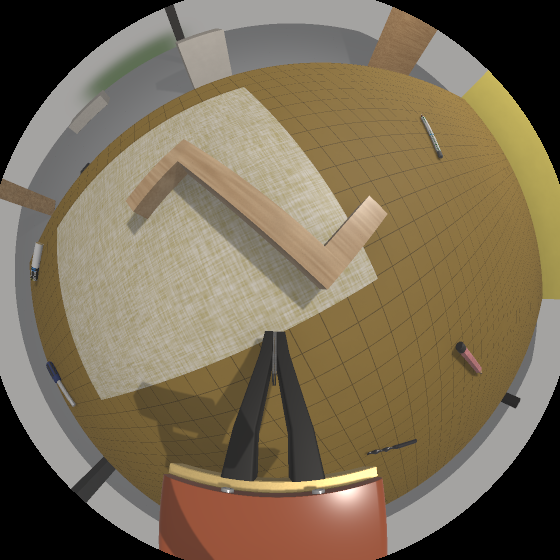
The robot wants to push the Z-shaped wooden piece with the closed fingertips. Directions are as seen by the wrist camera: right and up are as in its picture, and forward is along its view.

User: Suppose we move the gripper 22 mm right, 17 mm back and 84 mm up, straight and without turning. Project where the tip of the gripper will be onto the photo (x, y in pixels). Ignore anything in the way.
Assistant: (312, 199)

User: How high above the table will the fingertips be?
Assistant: 26 mm

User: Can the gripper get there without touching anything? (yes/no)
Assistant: no

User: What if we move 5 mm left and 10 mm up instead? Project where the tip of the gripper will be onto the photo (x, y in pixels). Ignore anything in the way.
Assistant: (267, 325)

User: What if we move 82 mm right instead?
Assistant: (388, 332)
